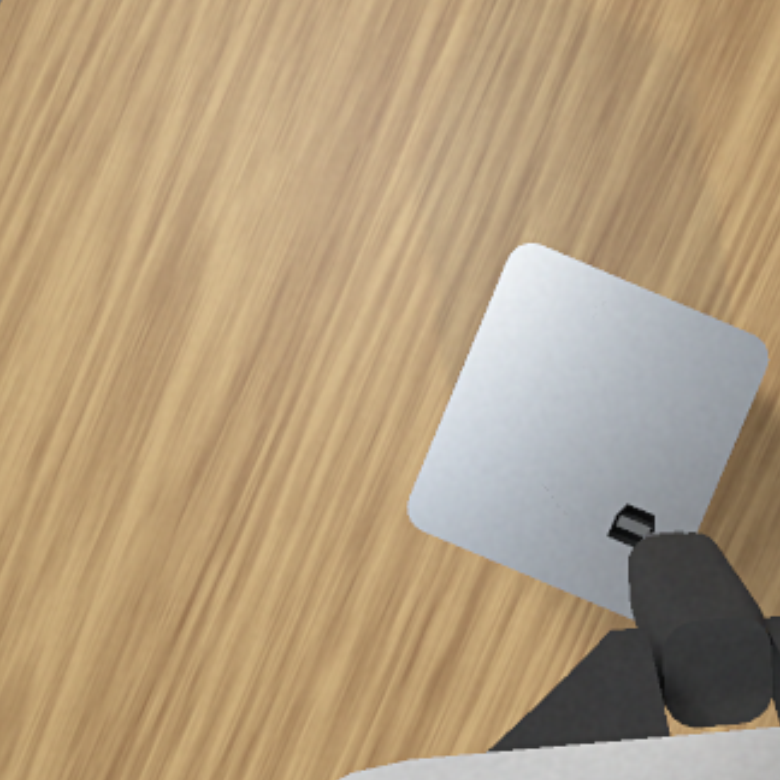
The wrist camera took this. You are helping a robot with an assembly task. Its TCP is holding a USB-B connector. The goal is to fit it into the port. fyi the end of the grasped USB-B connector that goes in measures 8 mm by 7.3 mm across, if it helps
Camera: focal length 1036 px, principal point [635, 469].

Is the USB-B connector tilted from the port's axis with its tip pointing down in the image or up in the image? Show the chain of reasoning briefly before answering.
Tip at [664, 556]
30 mm back along its center line: [695, 623]
If it were straight, that would be at [668, 587]
The difference has a component of 37.1 px down in the image
At about 8.64 px/mm, that's 37.1 / 8.64 = 4.3 mm
Its tail end leans asin(4.3 / 30) = 8° that way, so its tip points up in the image
So: Up

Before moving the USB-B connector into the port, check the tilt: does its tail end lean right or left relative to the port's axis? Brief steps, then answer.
Tip at [664, 556]
30 mm back along its center line: [695, 623]
If it were straight, that would be at [668, 587]
The difference has a component of 27.4 px right
At about 8.69 px/mm, that's 27.4 / 8.69 = 3.2 mm
Its tail end leans asin(3.2 / 30) = 6° that way, so its tip points left
So: Right

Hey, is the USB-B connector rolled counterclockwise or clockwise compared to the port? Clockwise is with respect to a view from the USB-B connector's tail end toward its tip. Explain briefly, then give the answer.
Across its tip, its midline runs from [636, 558] to [692, 554]
Matched to the port, that would run from [639, 546] to [689, 566]
So it's rolled about 27° counterclockwise
So: Counterclockwise

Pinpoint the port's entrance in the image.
[633, 526]

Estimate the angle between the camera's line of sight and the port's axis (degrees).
5°

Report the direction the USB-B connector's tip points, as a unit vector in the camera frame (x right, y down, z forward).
[-0.09, -0.18, 0.98]

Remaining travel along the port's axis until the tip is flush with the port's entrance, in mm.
Hard to tell from nearly end-on: about 49 to 70 mm. A side view would help.

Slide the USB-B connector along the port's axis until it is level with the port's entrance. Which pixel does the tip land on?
[660, 523]

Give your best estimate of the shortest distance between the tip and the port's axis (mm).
5.3 mm
